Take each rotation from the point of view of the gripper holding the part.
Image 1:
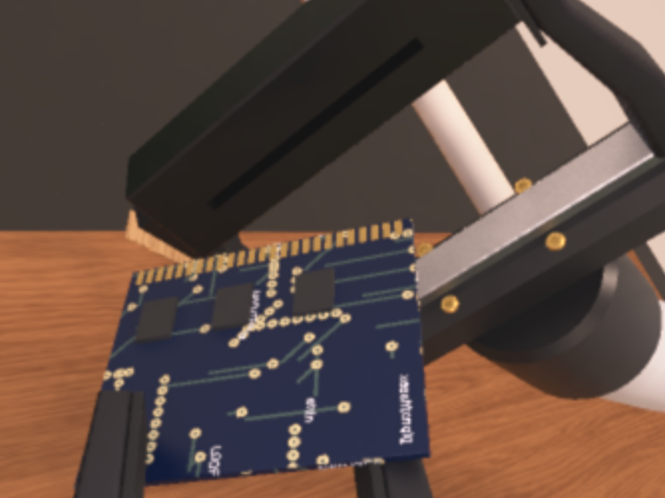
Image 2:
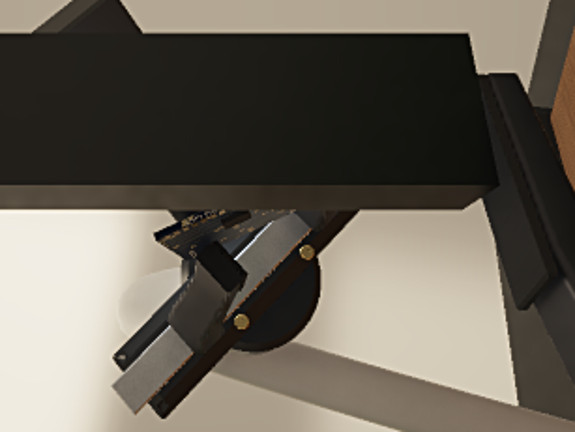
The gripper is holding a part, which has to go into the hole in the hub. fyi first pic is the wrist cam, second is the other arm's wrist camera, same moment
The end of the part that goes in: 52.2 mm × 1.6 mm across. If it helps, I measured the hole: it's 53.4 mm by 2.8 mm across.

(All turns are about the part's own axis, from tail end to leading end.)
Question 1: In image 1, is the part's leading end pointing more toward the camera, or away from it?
Away
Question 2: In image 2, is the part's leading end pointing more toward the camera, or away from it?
Toward
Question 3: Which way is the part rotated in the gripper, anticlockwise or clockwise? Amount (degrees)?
Anticlockwise, 21°
